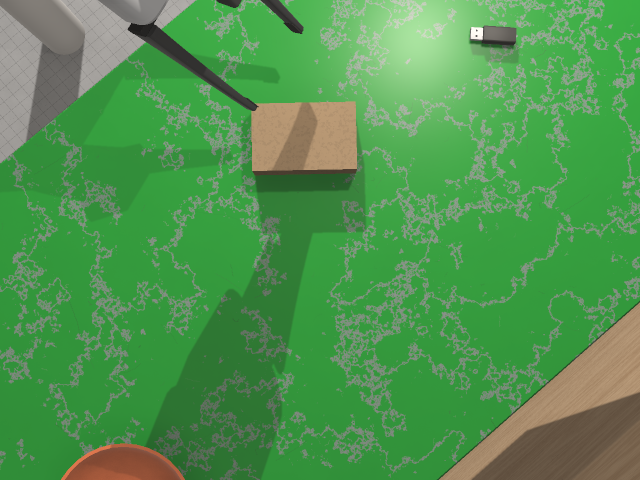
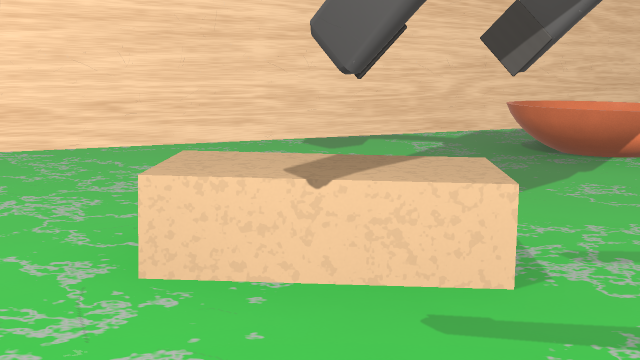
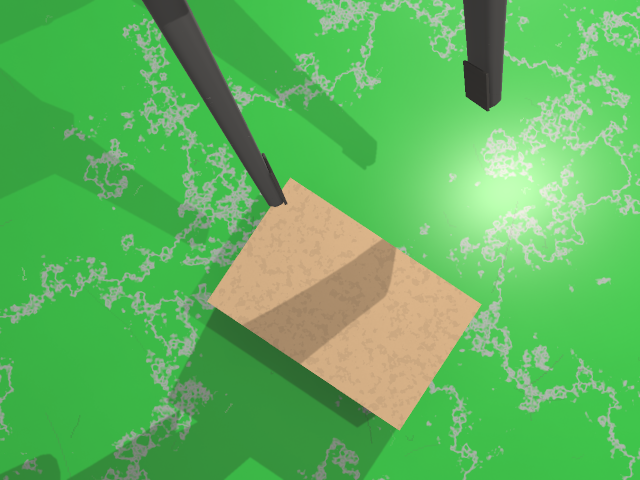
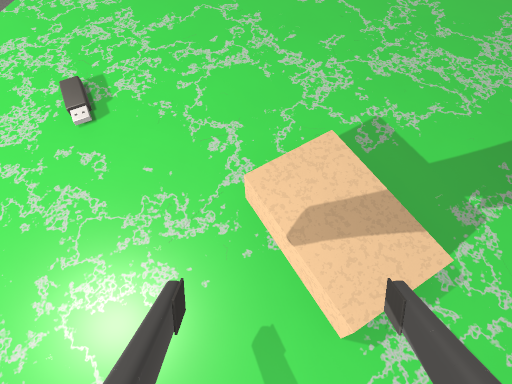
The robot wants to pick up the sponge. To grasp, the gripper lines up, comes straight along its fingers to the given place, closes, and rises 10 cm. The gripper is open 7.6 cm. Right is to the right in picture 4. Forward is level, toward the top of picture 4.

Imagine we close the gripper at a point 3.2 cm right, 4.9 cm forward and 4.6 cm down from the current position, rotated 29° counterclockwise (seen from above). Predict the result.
It's held firmly, and lifts cleanly.
